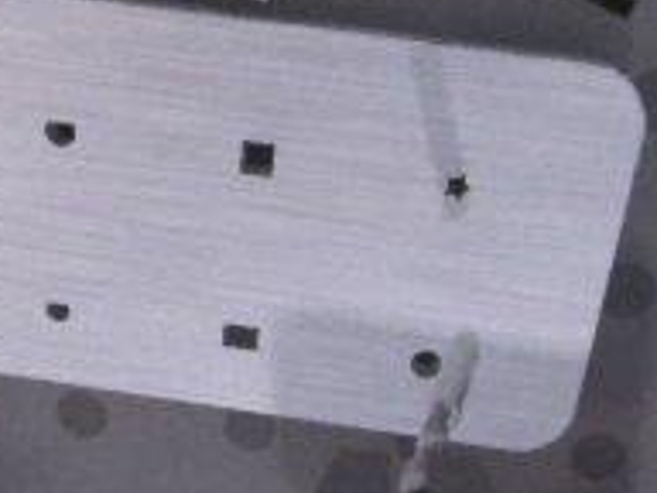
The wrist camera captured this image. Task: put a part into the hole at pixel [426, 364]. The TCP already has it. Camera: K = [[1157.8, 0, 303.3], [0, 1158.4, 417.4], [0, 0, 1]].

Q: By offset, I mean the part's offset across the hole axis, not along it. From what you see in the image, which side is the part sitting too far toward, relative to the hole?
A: The right

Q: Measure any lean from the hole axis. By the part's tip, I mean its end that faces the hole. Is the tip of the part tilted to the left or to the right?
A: The tip is tilted to the right.

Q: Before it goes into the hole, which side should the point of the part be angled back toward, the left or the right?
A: It should be angled back toward the left.

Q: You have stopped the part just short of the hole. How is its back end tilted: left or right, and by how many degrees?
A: Left, 8°

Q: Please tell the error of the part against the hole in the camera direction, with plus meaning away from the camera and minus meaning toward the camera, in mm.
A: -9.4 mm

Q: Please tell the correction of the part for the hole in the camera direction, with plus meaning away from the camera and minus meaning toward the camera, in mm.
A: +9.4 mm

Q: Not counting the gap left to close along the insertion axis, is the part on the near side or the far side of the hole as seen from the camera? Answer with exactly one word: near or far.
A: near
